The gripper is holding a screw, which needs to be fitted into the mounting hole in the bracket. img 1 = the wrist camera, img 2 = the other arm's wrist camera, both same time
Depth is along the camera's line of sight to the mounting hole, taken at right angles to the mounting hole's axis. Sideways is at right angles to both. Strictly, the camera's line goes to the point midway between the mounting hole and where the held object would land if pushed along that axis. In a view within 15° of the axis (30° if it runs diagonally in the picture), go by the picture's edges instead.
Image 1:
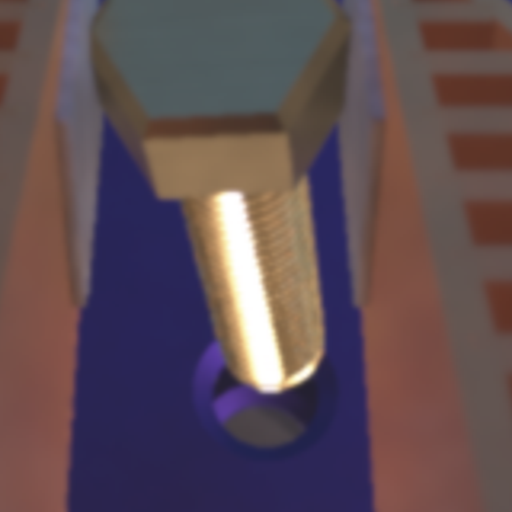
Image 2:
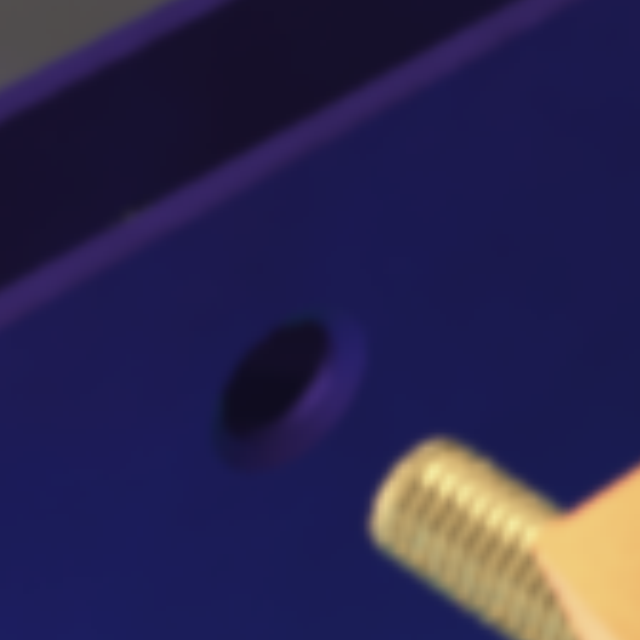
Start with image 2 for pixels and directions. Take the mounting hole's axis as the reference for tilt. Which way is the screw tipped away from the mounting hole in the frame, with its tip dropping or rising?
dropping

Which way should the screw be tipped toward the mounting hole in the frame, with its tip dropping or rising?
rising

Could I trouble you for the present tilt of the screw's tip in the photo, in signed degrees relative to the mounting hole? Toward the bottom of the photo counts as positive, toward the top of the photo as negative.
+5°

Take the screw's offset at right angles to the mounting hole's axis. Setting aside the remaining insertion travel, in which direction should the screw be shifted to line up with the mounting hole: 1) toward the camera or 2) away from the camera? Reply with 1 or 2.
2

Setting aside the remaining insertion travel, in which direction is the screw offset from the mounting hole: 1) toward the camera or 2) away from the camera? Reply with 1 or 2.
1

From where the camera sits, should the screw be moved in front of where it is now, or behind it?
behind
